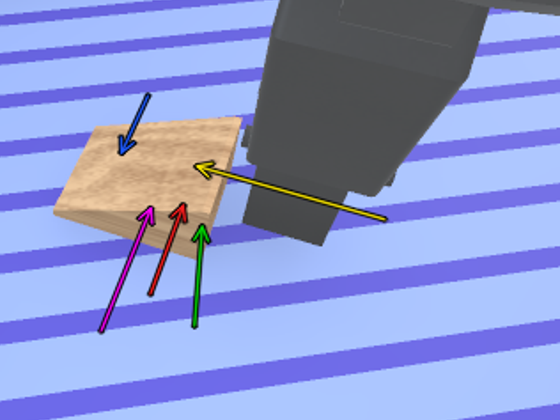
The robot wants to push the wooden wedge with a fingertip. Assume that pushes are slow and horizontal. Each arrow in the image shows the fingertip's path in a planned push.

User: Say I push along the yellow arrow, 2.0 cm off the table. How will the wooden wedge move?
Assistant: It slides along with almost no turn.
